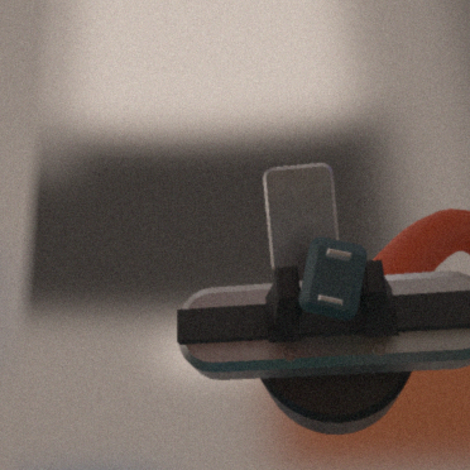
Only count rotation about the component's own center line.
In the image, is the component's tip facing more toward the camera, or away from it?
Toward

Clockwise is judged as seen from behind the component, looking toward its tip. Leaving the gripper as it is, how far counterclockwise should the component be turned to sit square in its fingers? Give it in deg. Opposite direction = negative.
-17
